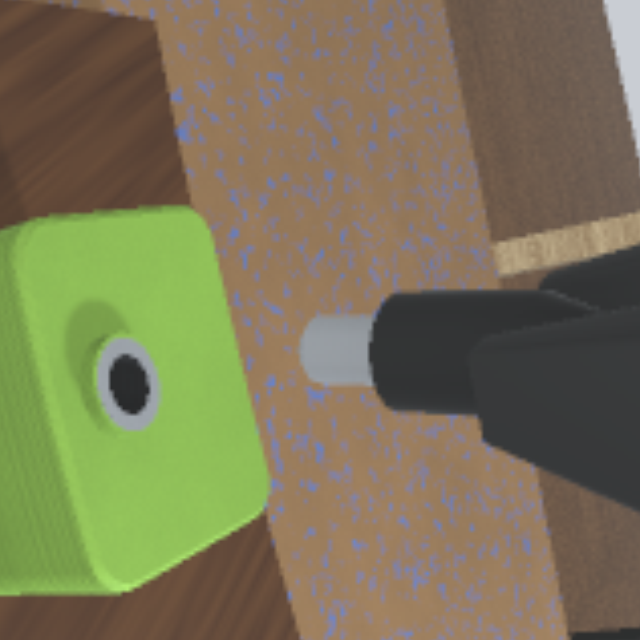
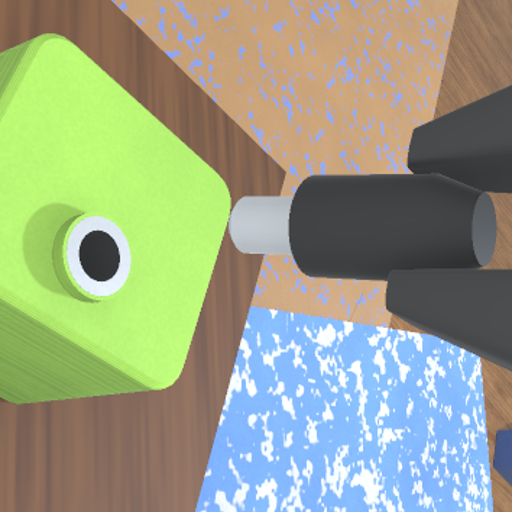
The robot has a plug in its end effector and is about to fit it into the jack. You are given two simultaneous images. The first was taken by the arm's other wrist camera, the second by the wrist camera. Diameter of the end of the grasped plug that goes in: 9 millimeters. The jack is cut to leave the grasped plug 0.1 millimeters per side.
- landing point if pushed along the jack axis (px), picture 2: (99, 256)
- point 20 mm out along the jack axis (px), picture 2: (181, 237)
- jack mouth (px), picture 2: (99, 255)
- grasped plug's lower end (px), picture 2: (240, 224)
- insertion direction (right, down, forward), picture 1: [-0.91, 0.19, 0.37]
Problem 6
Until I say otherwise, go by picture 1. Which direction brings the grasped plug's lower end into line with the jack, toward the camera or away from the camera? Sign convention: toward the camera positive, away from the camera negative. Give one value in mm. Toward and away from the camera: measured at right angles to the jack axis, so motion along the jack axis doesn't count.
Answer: 0
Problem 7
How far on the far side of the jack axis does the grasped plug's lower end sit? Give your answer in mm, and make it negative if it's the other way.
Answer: 0
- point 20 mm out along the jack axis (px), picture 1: (234, 364)
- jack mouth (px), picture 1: (129, 384)
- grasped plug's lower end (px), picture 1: (312, 349)
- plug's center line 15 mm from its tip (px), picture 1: (408, 351)
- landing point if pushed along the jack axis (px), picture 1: (128, 384)
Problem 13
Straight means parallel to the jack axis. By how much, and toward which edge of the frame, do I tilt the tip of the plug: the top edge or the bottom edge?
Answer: 10.0° toward the bottom edge
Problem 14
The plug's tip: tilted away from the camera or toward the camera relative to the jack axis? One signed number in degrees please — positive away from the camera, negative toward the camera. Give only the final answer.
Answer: 5.9
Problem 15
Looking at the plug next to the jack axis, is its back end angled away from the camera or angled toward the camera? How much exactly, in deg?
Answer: 5.9° toward
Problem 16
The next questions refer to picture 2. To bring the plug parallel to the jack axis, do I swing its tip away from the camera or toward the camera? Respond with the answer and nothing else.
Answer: away
